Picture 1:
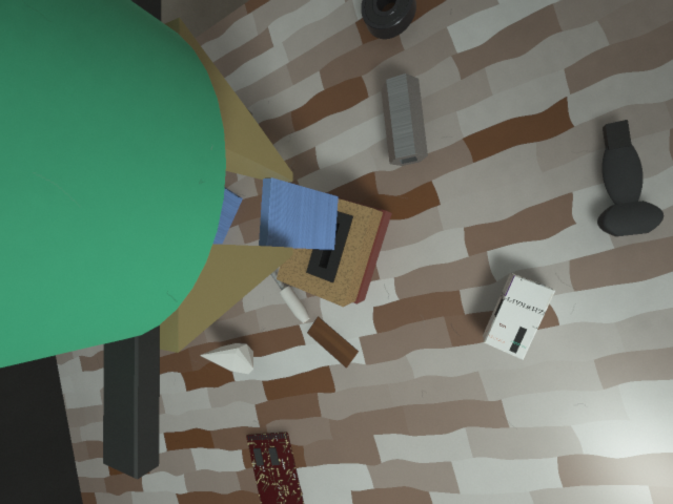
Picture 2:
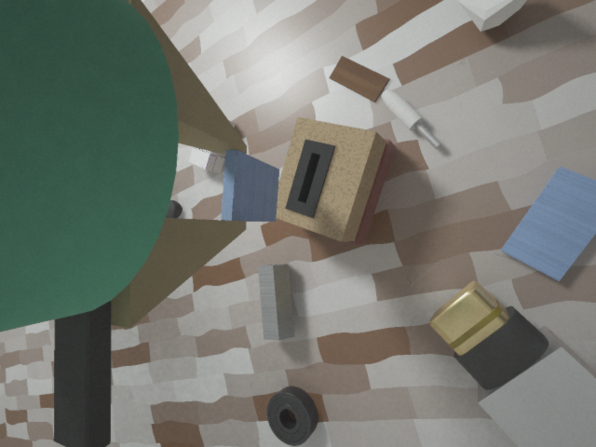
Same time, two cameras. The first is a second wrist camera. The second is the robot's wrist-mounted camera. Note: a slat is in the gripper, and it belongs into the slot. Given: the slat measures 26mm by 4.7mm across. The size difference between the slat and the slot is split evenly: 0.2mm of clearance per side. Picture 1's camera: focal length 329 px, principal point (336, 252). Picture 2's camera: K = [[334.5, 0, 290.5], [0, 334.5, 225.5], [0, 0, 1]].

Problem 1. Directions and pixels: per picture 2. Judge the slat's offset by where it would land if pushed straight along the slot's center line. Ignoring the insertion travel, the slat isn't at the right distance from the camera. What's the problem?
It's too far from the camera.
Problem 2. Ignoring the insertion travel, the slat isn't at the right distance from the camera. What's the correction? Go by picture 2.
Bring it closer to the camera.
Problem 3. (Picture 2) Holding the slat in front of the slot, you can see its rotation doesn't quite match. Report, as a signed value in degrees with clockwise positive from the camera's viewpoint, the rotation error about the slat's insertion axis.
-13 degrees
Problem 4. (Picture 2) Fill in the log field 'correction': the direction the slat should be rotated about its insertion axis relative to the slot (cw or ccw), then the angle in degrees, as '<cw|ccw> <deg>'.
cw 13
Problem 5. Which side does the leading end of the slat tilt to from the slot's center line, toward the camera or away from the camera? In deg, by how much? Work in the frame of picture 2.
Away, 11 degrees
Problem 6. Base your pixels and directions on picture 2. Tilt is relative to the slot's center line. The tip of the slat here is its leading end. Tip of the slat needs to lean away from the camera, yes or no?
No
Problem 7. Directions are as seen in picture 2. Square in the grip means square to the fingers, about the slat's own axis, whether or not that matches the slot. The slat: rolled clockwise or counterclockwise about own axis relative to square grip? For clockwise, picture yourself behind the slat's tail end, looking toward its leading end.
Clockwise
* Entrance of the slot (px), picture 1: (328, 245)
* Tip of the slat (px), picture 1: (332, 223)
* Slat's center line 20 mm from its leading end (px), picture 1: (307, 219)
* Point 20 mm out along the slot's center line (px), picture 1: (312, 244)
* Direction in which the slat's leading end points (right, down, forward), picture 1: [0.55, 0.02, 0.84]
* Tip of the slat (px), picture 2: (273, 195)
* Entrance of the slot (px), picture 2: (308, 178)
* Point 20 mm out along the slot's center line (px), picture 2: (290, 172)
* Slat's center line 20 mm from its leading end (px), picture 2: (257, 191)
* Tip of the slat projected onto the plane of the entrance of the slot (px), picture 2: (291, 199)
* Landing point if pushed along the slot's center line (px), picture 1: (345, 225)
